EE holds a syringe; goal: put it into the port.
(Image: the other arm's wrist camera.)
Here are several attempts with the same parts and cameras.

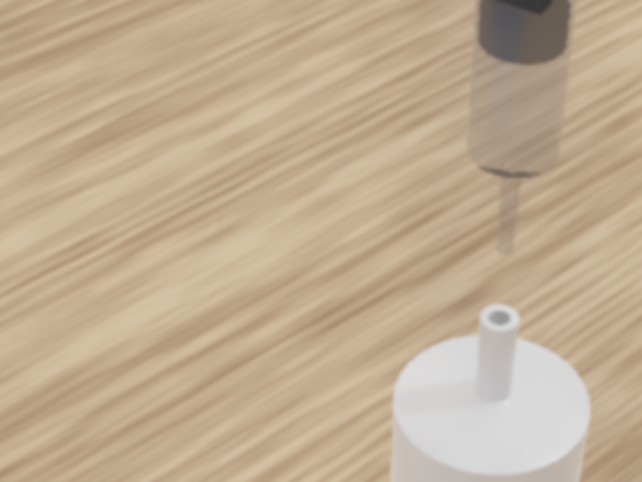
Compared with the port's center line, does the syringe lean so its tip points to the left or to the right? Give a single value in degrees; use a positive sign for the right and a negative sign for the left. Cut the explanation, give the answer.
0

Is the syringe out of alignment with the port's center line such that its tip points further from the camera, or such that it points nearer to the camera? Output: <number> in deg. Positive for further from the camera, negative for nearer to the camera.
0

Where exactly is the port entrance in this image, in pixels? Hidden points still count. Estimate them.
(499, 317)

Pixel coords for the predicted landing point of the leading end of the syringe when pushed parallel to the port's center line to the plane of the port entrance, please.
(499, 317)

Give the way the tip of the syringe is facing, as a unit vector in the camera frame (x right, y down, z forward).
[-0.05, 0.65, 0.76]

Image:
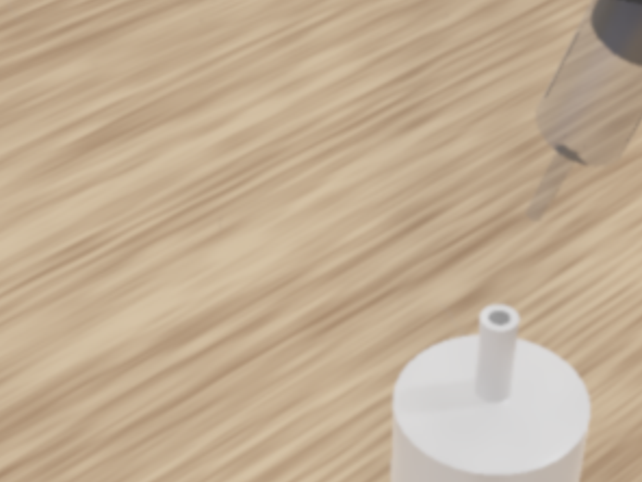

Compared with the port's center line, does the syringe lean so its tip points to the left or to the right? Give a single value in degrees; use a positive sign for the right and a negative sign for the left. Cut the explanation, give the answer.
-17

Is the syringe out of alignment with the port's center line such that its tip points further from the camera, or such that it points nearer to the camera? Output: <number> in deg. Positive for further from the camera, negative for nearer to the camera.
8

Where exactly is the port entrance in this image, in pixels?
(499, 317)

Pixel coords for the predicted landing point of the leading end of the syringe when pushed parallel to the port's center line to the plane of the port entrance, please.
(521, 328)

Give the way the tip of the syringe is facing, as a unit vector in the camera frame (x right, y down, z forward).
[-0.33, 0.48, 0.81]

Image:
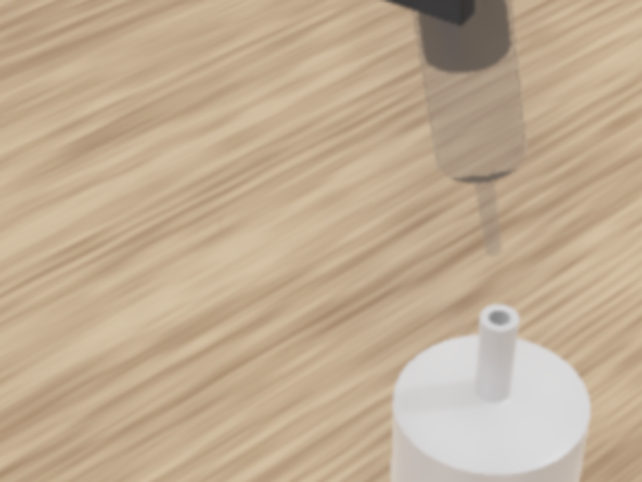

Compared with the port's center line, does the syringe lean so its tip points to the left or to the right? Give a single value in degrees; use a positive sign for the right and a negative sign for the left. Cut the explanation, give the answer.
10

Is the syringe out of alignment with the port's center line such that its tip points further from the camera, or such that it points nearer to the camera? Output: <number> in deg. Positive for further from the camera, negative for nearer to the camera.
1

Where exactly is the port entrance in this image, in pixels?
(499, 317)

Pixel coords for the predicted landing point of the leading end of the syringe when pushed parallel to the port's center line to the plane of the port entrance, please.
(488, 310)

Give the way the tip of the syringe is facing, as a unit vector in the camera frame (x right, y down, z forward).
[0.12, 0.63, 0.77]

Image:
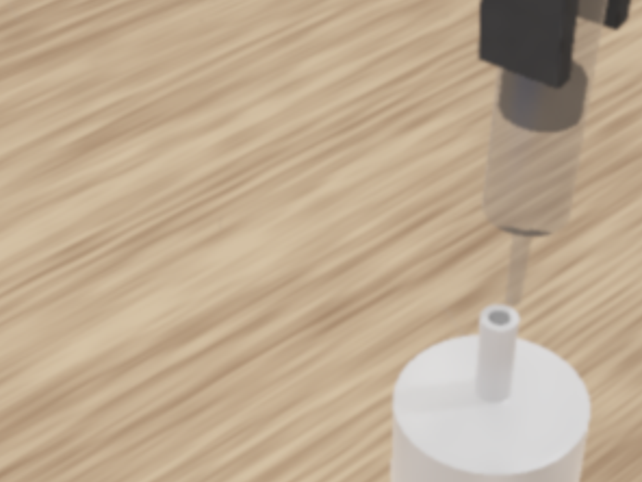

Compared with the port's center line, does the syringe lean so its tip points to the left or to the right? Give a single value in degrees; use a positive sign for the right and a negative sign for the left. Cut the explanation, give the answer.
-2

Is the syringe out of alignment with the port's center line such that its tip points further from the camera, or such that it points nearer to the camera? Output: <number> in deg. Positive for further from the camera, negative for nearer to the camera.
-1

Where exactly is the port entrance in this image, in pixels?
(499, 317)

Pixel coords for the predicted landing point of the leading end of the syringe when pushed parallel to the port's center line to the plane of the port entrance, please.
(512, 310)

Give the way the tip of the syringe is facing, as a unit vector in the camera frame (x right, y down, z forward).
[-0.09, 0.65, 0.76]

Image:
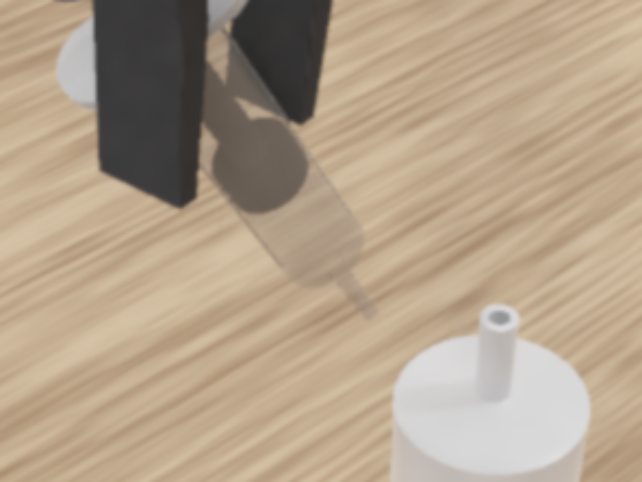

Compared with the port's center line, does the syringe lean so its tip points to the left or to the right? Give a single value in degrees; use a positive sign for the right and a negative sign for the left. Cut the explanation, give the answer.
23

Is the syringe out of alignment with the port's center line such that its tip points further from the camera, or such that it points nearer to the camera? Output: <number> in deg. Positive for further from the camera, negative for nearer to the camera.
16

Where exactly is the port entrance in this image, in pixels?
(499, 317)

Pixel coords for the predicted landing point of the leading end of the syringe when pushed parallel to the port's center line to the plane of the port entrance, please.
(370, 320)

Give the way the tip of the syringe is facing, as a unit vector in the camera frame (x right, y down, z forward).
[0.34, 0.39, 0.85]

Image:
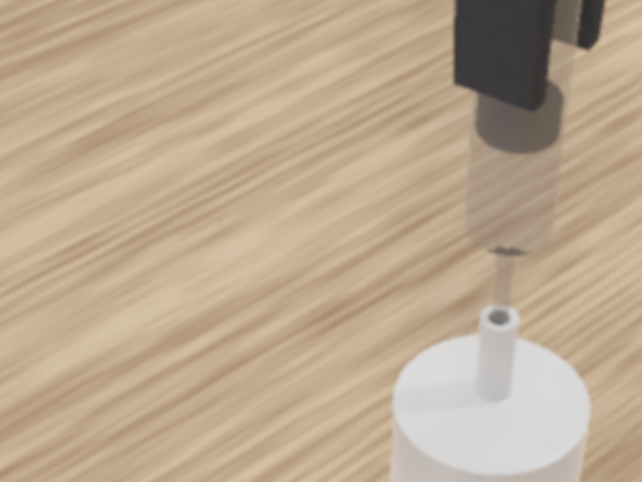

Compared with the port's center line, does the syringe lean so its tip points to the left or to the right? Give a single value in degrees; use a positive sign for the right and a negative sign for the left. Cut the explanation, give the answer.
0

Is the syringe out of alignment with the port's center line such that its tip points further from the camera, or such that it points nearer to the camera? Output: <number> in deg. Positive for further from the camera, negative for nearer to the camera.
0

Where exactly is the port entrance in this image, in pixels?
(499, 317)

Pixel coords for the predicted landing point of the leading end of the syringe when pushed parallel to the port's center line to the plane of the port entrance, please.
(500, 317)

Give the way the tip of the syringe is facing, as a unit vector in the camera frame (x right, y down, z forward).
[-0.06, 0.64, 0.77]

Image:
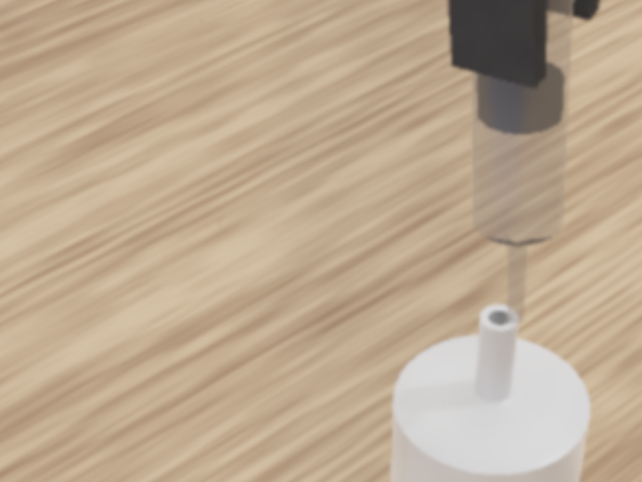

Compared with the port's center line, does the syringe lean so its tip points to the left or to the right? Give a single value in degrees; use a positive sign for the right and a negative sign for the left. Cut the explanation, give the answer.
4

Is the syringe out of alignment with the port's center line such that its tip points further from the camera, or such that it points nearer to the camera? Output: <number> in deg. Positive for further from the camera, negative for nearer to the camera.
-5

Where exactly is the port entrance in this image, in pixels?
(499, 317)

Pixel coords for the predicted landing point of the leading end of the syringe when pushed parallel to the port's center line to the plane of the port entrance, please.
(514, 336)

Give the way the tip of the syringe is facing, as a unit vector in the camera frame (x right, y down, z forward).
[0.01, 0.71, 0.71]

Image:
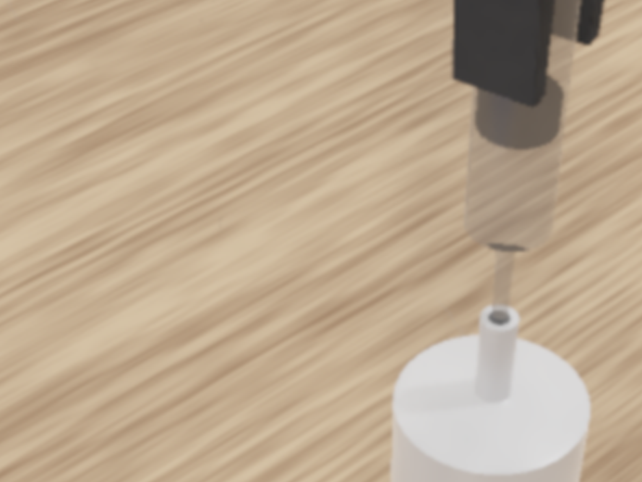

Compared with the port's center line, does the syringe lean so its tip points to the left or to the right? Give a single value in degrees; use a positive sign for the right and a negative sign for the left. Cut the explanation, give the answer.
0

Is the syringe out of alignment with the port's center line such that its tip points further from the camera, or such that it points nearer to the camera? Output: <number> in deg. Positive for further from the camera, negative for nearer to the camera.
0

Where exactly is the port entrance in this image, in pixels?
(499, 317)

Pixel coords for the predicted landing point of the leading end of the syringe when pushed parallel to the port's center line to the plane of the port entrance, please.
(499, 317)

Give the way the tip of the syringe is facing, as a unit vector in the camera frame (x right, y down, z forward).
[-0.05, 0.64, 0.77]
